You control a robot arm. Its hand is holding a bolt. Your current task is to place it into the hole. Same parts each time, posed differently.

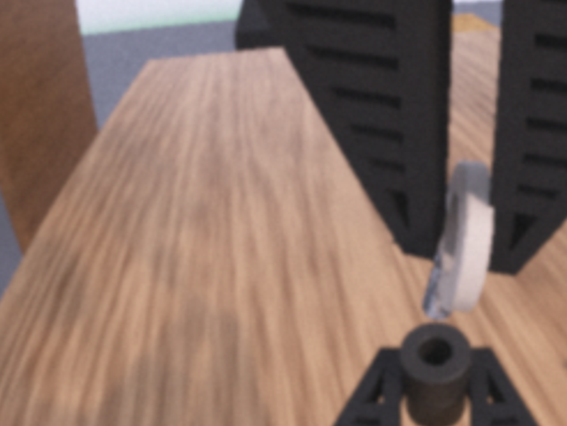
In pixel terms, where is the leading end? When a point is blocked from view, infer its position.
(437, 307)

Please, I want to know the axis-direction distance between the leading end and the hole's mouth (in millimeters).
11.7 mm

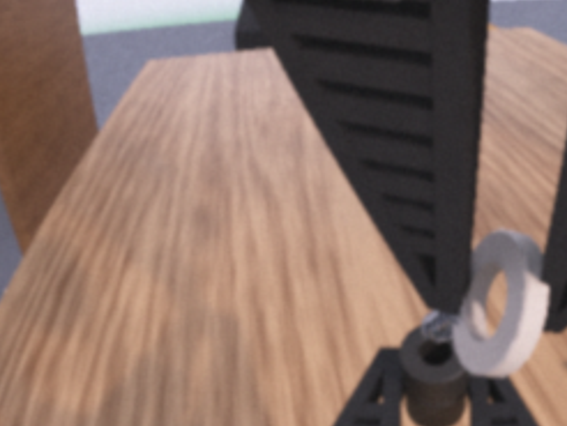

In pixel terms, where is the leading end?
(435, 327)

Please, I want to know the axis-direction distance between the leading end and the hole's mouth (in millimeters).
7.6 mm

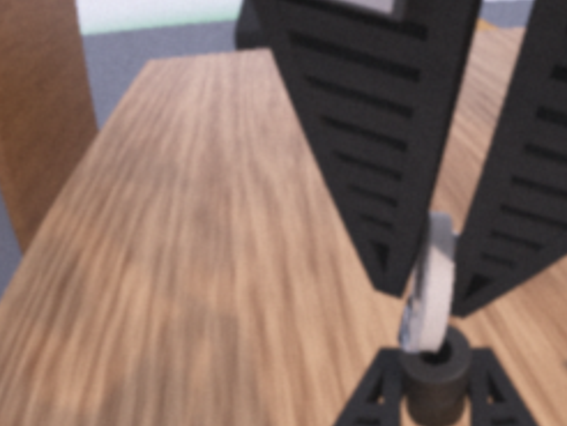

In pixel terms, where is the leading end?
(411, 339)

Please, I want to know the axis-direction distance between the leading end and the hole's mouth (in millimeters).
2.8 mm

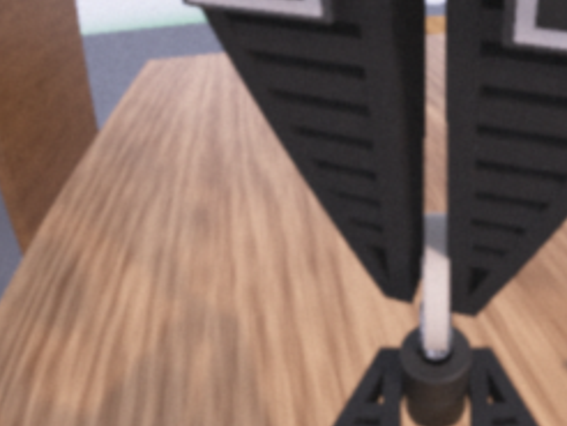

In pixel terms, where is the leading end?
(435, 346)

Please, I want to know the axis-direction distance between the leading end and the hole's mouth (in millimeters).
1.6 mm

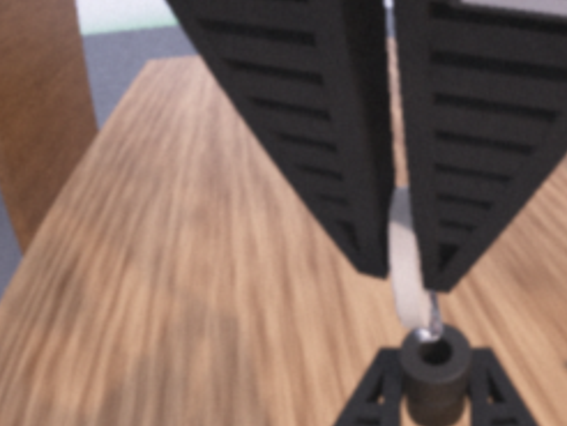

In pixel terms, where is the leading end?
(427, 329)

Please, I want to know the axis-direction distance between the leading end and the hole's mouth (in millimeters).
6.5 mm

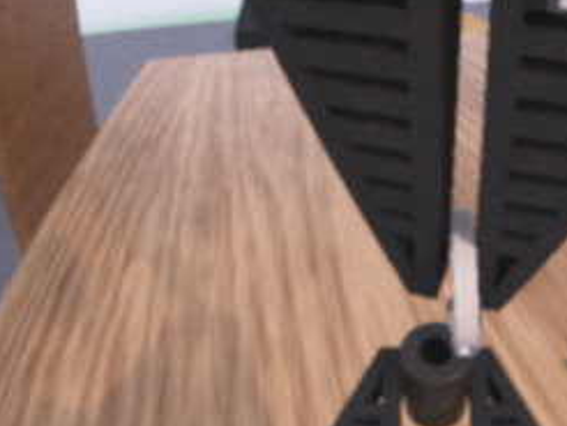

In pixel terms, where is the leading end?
(465, 344)

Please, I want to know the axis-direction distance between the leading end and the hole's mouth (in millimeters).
3.6 mm

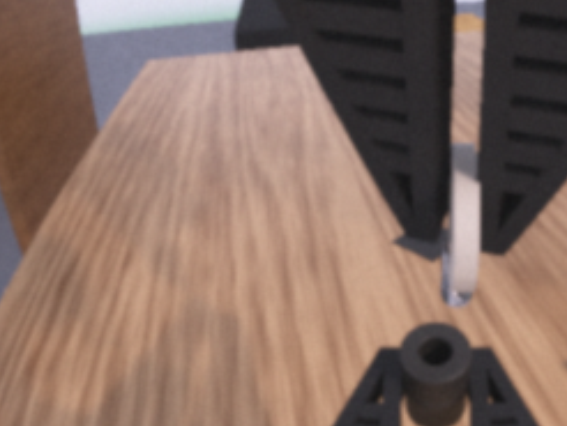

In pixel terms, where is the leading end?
(456, 295)

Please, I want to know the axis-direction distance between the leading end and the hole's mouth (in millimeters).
11.9 mm

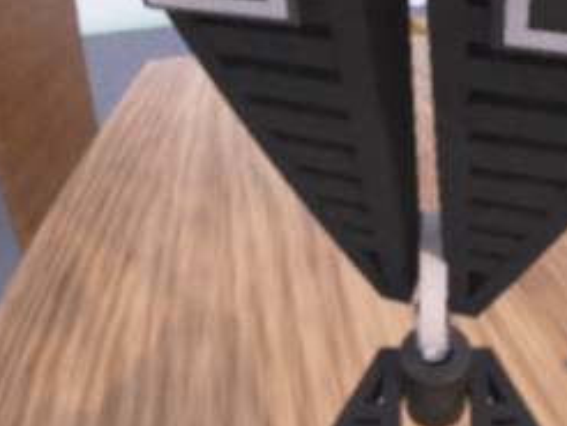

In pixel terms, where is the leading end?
(432, 348)

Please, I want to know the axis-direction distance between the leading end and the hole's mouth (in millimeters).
4.8 mm
